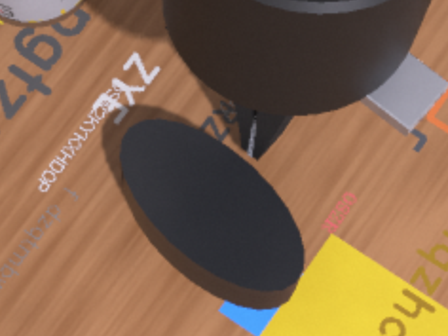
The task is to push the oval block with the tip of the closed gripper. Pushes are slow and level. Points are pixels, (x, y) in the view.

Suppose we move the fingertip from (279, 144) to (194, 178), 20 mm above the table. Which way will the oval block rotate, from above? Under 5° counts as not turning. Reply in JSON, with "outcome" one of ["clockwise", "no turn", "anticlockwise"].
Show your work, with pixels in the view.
In the view, it goes mostly left.
The center of mass is at (210, 215). Projected to the push's height, it's at (210, 209).
The push's line passes above the center of mass.
Pushing left, above the center of mass, turns it counterclockwise.
Answer: {"outcome": "anticlockwise"}
